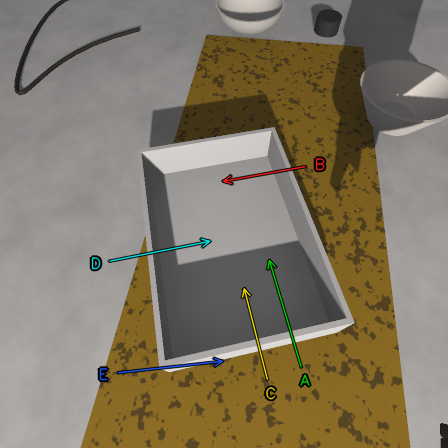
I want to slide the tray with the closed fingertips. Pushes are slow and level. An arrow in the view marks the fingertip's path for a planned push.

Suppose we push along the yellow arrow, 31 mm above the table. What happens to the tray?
It slides along with almost no turn.
